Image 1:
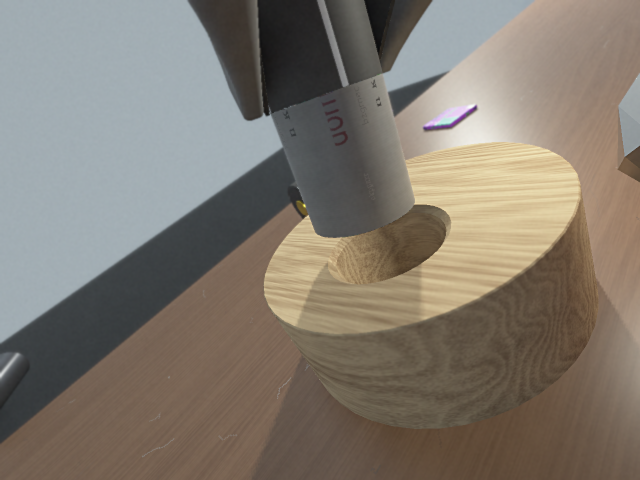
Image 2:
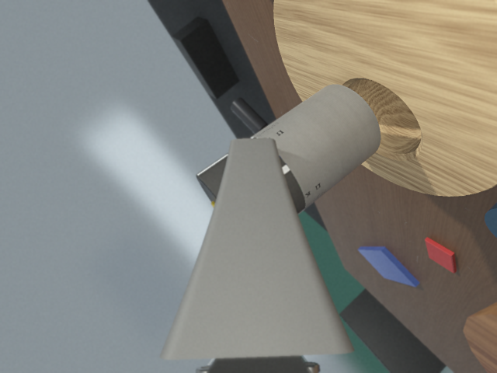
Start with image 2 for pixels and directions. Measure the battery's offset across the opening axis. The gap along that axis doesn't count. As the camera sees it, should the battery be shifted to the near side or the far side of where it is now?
the near side
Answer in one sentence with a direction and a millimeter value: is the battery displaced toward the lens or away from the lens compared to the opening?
It is displaced 2.1 mm away from the lens.
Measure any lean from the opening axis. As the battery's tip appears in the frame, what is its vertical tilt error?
Tip tilted down
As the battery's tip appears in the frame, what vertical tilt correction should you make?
Tip tilted up
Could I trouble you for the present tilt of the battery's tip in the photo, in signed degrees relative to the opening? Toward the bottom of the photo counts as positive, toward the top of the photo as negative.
+4°
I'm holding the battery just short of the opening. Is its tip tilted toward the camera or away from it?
Away from the camera.
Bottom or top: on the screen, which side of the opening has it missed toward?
top
